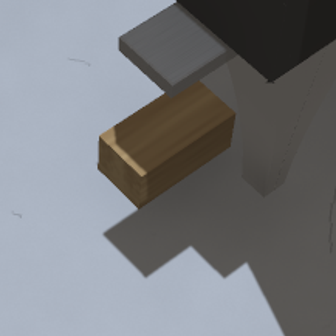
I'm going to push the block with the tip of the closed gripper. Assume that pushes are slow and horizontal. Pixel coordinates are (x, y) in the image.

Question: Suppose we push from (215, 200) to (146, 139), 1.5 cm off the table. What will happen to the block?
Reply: It slides, and turns clockwise by about 25° (seen from above).
